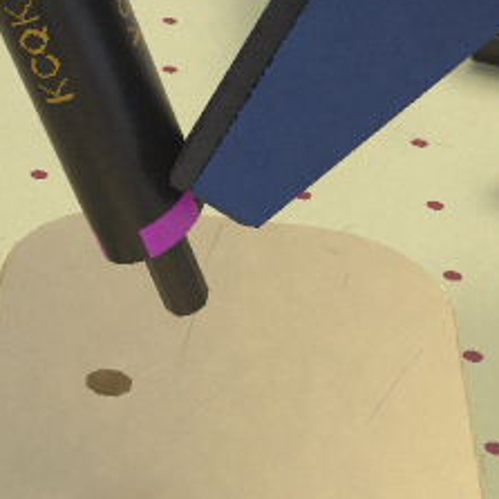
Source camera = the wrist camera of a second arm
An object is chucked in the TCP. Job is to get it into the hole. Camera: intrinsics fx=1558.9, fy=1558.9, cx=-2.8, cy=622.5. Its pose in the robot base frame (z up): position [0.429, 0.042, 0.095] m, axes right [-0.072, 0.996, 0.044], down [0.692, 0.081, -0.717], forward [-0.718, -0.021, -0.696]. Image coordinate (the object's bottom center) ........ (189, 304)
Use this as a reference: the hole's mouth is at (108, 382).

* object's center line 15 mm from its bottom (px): (118, 140)
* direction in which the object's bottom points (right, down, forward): [0.42, 0.67, 0.61]
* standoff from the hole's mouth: 10.9 mm
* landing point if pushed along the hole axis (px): (172, 416)

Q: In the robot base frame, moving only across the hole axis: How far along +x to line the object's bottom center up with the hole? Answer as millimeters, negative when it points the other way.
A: -4.2

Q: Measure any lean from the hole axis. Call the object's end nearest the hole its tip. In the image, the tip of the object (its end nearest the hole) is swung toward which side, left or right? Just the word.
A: right

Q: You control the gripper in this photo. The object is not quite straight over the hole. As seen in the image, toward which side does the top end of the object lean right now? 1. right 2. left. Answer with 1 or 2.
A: 2

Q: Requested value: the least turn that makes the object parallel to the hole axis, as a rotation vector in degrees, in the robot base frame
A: [-27, 0, 0]

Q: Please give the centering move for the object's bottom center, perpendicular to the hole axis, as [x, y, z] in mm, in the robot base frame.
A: [-4.2, -5.4, 0.0]

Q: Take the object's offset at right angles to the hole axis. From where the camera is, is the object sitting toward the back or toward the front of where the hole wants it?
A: front

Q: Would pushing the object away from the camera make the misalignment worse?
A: No

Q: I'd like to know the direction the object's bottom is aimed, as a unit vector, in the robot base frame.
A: [-0.01, 0.46, -0.89]

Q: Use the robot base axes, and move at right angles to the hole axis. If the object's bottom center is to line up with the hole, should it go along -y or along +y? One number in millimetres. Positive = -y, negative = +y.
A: 5.4
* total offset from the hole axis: 6.9 mm
